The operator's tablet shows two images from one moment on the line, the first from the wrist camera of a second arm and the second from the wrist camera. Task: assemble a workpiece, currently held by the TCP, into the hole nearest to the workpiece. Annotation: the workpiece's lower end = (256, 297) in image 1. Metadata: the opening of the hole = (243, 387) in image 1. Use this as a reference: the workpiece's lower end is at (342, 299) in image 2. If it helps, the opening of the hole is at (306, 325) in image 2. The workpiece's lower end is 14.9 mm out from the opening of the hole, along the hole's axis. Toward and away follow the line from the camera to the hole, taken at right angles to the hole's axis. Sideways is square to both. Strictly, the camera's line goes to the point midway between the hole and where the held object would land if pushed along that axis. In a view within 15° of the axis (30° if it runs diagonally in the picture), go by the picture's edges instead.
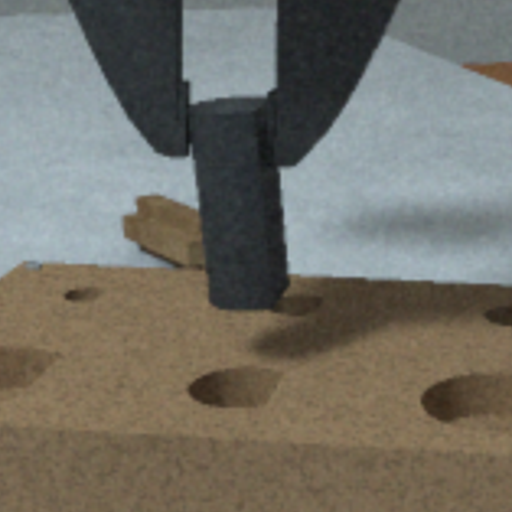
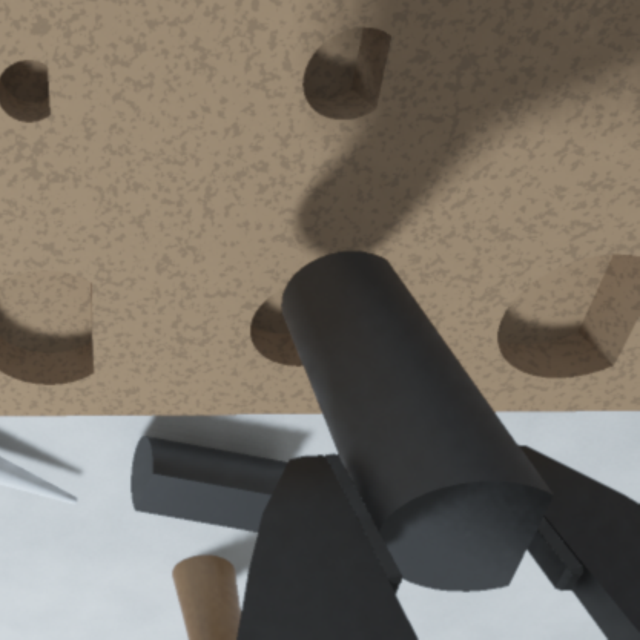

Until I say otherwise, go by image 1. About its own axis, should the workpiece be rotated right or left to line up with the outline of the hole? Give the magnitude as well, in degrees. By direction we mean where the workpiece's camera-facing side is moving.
Left, 1°
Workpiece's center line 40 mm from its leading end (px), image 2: (450, 498)
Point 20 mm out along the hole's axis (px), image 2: (343, 395)
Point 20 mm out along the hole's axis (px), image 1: (239, 303)
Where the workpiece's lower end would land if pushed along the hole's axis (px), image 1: (258, 356)
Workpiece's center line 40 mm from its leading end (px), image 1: (239, 128)
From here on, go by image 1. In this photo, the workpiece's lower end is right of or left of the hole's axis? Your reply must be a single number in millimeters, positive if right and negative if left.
+4
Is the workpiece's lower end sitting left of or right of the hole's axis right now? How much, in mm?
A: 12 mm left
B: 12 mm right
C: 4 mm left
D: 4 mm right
D
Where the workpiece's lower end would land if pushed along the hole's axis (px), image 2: (313, 253)
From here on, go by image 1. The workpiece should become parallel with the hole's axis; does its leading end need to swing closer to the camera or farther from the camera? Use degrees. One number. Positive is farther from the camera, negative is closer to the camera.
+1
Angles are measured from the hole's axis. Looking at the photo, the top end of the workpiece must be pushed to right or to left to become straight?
right
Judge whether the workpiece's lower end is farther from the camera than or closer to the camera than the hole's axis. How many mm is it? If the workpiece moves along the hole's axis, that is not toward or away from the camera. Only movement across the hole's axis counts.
Farther, 19 mm
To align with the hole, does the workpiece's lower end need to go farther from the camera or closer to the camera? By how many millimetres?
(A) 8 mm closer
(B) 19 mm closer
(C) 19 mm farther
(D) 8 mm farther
B
